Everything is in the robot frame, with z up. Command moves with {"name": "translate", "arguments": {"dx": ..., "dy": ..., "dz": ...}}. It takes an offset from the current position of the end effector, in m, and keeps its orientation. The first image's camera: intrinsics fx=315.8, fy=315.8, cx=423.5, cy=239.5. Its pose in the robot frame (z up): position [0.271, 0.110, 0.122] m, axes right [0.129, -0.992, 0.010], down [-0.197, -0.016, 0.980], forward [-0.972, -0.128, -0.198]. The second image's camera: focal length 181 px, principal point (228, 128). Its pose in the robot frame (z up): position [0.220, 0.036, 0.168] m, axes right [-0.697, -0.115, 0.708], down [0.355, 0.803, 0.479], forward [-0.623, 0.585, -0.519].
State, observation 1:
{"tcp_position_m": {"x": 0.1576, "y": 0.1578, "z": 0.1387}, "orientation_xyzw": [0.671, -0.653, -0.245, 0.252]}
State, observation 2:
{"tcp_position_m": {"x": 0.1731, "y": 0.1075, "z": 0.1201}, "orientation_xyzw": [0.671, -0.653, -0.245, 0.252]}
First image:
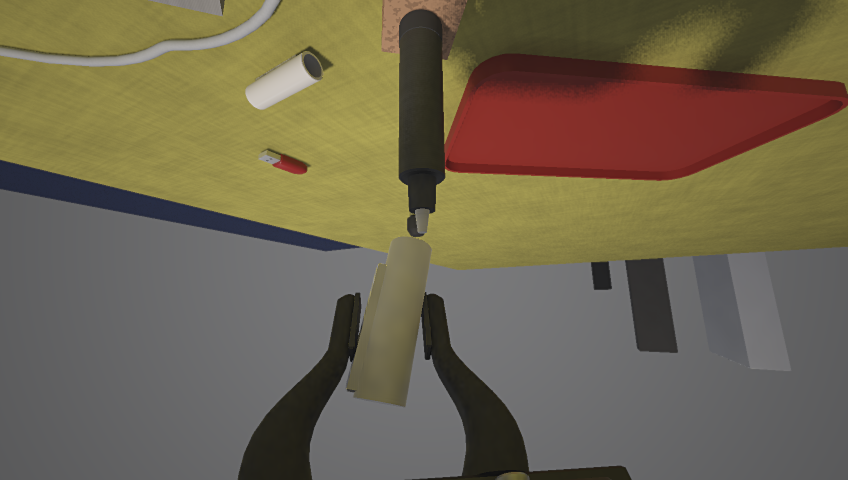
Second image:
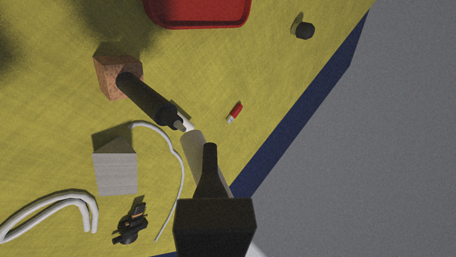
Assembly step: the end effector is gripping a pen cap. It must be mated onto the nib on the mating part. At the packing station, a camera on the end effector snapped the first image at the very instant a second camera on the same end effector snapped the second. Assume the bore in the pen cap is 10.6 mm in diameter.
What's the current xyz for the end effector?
{"x": 0.1731, "y": 0.1075, "z": 0.1201}
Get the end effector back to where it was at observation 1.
{"name": "translate", "arguments": {"dx": -0.0155, "dy": 0.0503, "dz": 0.0186}}
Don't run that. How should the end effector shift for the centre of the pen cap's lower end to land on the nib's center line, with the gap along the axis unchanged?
{"name": "translate", "arguments": {"dx": 0.0015, "dy": -0.0034, "dz": 0.0000}}
